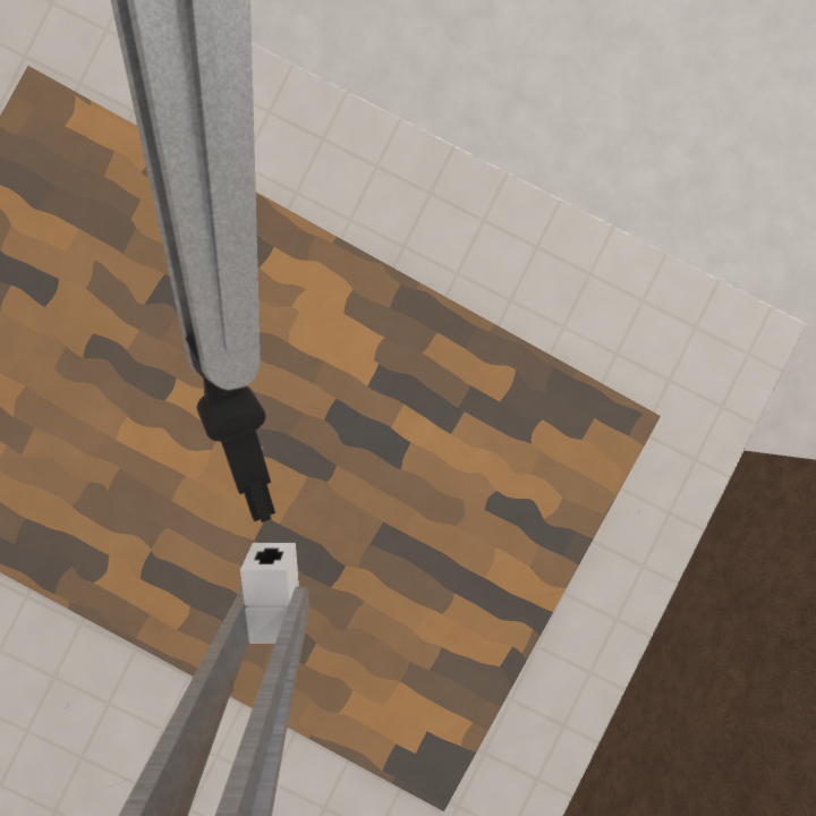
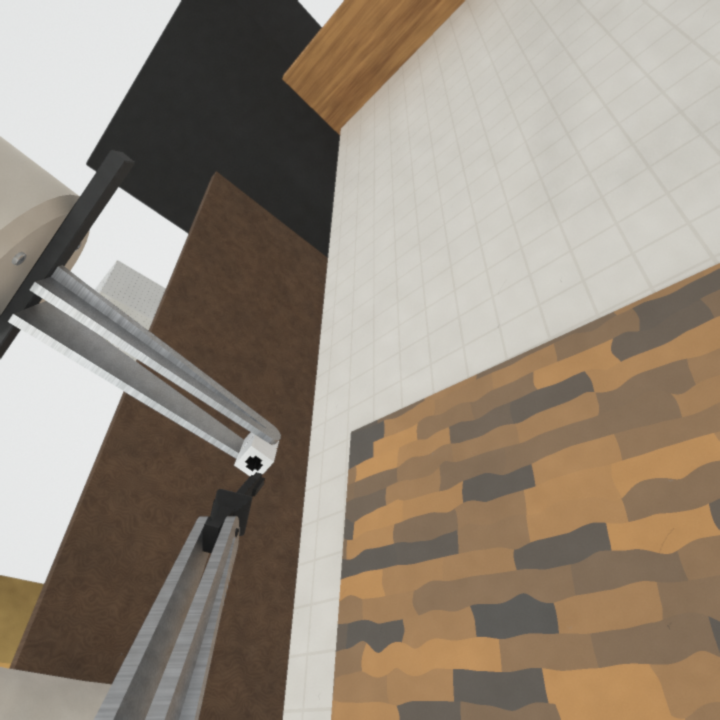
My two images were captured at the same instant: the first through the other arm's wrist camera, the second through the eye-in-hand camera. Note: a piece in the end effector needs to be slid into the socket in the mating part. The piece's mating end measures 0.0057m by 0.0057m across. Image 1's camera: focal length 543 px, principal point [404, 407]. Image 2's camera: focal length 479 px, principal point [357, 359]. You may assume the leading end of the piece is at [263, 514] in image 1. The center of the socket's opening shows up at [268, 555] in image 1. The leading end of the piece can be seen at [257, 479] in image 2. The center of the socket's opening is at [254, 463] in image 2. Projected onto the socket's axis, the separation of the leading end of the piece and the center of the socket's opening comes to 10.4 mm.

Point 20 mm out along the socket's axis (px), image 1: [262, 487]
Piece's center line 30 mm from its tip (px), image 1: [232, 418]
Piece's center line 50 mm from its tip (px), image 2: [209, 537]
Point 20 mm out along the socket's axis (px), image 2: [245, 490]
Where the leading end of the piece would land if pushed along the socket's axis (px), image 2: [261, 465]
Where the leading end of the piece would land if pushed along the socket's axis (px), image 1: [267, 548]
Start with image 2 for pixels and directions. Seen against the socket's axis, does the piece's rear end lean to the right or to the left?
Left
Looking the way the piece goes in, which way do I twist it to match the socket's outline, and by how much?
Clockwise, 28°
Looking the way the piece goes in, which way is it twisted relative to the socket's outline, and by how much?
Counterclockwise, 28°
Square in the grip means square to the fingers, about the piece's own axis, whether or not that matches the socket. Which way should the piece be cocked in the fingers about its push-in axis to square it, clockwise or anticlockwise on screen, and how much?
anticlockwise, 12°
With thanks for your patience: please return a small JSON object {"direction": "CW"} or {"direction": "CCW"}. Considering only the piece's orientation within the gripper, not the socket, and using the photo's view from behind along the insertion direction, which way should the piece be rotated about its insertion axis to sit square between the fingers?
{"direction": "CCW"}
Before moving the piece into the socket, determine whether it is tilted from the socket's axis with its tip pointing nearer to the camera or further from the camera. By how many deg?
Further, 10 degrees
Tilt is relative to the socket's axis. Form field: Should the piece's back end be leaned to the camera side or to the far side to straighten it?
The back end should be leaned 10° to the far side.
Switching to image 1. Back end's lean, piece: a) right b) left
b
